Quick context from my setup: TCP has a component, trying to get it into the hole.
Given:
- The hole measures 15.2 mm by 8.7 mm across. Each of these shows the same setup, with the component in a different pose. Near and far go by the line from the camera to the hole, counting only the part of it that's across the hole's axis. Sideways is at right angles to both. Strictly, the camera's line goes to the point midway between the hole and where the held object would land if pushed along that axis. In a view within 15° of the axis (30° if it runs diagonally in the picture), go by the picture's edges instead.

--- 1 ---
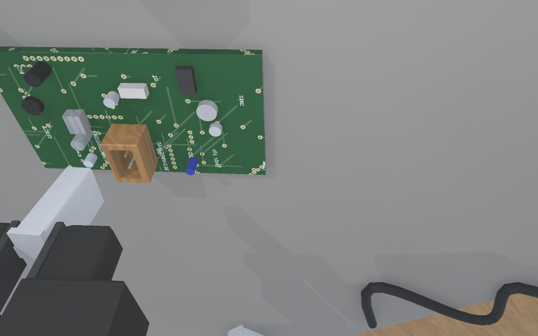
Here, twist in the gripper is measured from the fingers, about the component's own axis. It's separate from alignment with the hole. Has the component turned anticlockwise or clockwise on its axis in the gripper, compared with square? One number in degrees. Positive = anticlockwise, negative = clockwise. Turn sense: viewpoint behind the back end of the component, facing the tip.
0
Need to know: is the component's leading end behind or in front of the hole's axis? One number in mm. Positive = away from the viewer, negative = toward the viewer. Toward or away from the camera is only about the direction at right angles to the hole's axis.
-7
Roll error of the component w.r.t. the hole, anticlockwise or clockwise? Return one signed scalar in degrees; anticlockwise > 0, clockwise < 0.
0
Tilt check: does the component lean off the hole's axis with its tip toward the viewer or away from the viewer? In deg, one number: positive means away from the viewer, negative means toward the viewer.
4
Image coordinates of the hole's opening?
(125, 165)
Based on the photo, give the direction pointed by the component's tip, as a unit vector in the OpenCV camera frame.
[0.09, -0.62, 0.78]
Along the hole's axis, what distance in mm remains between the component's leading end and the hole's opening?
21 mm

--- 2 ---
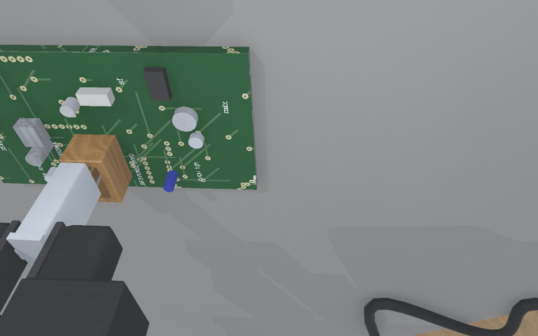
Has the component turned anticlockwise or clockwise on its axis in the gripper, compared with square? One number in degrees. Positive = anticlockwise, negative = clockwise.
0
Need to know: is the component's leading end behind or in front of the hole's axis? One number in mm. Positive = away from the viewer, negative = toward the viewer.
-1
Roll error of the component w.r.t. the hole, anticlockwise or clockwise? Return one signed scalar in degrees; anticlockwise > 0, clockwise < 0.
0
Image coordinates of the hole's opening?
(91, 183)
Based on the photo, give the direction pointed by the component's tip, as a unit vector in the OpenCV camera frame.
[0.07, -0.72, 0.69]
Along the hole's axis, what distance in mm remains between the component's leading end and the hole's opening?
0 mm

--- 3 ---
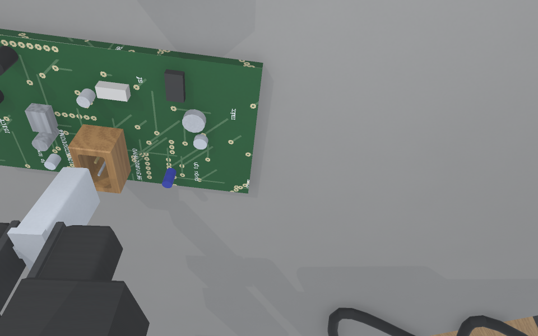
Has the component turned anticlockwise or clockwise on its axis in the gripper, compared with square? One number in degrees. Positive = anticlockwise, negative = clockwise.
-1
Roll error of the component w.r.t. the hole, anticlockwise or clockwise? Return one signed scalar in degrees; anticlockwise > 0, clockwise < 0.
6
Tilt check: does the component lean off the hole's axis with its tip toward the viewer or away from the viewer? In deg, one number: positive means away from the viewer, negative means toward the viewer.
4
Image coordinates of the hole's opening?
(95, 172)
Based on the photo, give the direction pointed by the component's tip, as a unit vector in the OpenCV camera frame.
[0.04, -0.62, 0.79]
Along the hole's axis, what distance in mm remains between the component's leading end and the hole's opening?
7 mm

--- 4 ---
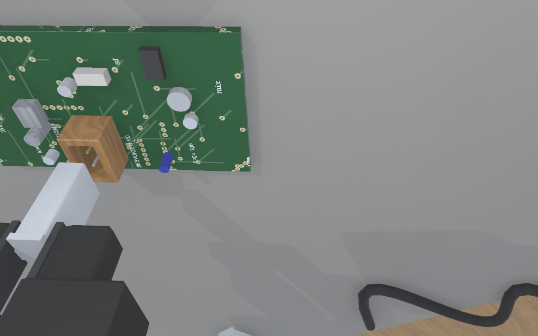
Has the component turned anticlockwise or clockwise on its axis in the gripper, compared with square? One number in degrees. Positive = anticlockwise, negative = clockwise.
0
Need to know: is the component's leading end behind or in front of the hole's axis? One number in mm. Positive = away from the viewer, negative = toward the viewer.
0
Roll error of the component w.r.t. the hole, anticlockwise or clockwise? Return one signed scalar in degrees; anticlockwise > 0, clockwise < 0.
0
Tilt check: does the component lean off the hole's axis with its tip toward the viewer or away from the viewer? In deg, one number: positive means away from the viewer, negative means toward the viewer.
0
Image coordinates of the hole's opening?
(88, 162)
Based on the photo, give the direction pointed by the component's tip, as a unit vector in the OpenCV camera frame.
[0.05, -0.72, 0.69]
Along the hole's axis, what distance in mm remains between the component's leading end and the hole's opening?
7 mm

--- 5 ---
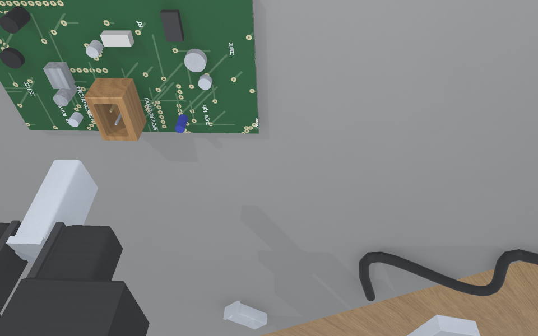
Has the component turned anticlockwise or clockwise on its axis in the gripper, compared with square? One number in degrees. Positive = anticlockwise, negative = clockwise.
0
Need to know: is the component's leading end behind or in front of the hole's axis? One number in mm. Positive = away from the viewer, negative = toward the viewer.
1
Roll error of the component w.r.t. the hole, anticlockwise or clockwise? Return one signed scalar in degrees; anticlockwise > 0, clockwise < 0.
0
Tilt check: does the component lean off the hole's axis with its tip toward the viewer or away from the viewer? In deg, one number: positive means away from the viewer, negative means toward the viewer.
-5
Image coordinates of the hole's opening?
(111, 120)
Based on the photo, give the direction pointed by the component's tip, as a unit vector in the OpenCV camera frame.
[0.05, -0.78, 0.62]
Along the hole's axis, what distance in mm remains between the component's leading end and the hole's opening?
27 mm
